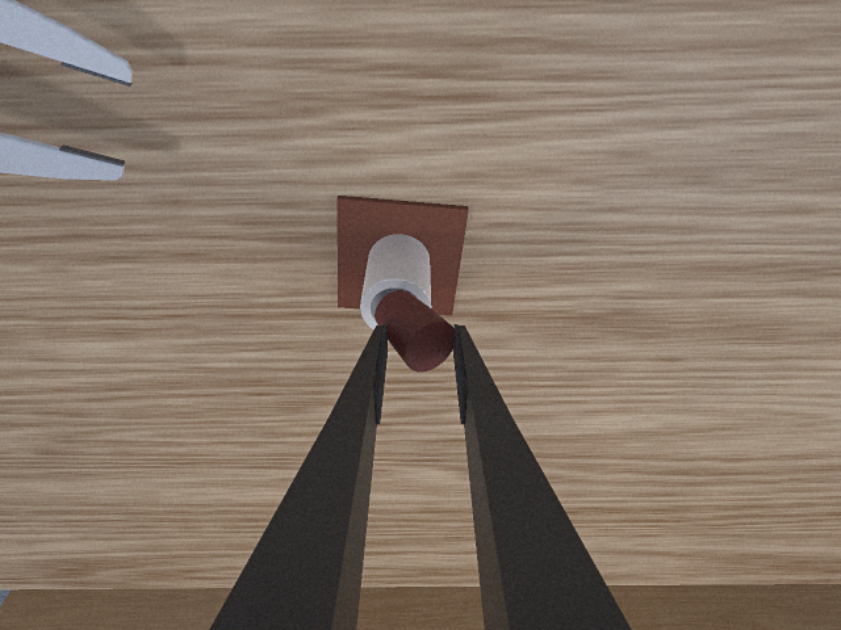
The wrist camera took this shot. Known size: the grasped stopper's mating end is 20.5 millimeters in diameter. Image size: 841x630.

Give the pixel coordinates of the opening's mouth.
(395, 309)
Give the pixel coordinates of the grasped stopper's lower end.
(395, 310)
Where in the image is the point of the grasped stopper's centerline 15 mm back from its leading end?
(413, 329)
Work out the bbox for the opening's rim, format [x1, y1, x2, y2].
[370, 287, 421, 329]
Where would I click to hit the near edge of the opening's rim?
(397, 287)
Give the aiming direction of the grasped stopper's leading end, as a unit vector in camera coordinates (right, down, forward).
[-0.51, -0.50, 0.70]
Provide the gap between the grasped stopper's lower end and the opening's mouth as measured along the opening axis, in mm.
7.8
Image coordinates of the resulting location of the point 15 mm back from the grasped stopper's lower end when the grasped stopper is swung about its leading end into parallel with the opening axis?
(393, 333)
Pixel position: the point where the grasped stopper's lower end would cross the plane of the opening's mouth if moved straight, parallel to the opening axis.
(395, 299)
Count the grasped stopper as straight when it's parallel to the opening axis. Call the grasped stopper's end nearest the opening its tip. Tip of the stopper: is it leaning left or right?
Left.
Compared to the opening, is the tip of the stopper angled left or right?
Left.
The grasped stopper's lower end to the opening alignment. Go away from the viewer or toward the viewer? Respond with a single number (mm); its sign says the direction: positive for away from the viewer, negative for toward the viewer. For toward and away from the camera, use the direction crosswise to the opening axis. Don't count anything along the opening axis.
5.1
